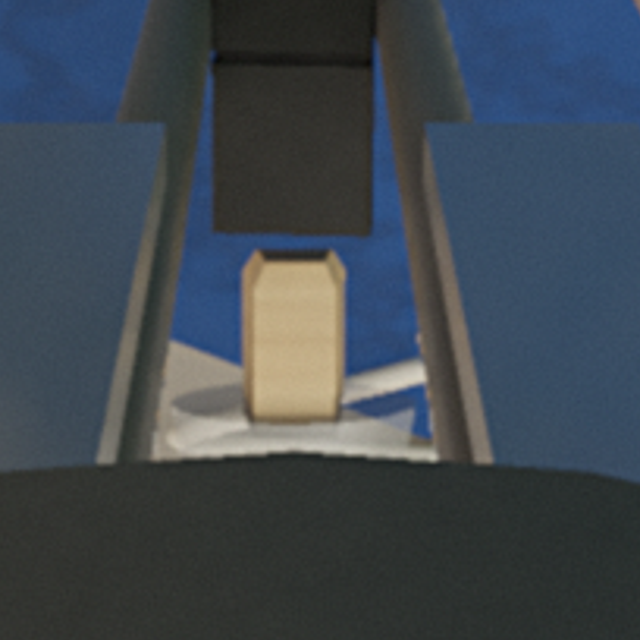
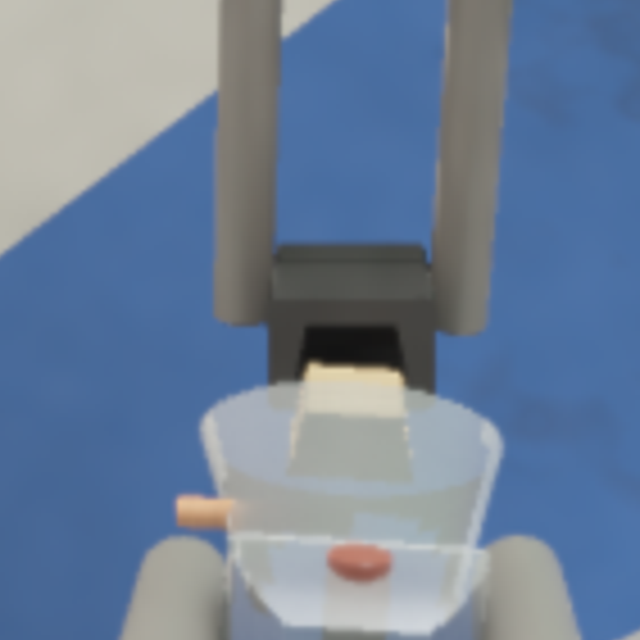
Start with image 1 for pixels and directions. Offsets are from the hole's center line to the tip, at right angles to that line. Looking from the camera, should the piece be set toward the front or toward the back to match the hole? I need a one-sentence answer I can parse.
It should be set toward the front.
